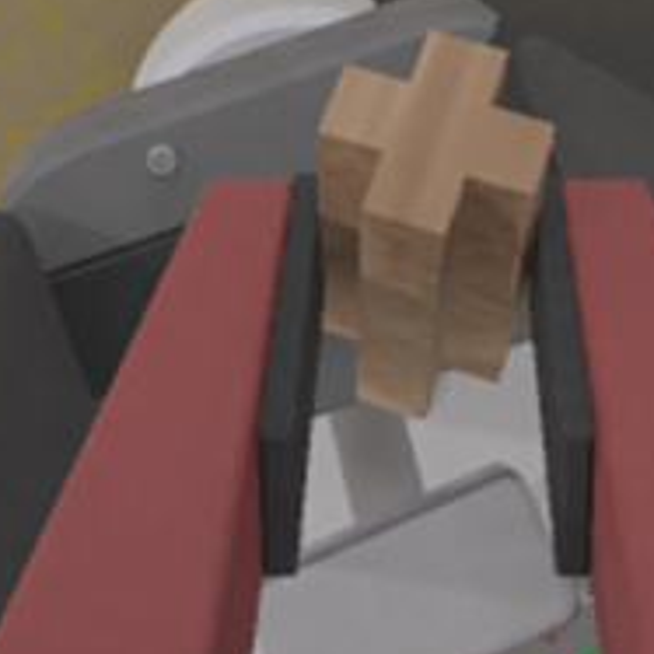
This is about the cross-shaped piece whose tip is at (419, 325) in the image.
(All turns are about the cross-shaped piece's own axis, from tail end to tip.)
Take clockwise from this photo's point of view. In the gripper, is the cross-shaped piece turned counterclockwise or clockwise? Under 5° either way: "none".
Clockwise
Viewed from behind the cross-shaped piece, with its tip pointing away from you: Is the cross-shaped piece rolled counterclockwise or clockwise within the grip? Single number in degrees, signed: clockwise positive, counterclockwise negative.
18
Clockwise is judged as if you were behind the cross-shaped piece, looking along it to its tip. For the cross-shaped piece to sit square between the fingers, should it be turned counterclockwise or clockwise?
Counterclockwise
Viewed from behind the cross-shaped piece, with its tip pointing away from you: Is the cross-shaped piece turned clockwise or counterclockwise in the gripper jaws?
Clockwise
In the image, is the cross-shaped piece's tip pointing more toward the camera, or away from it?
Away
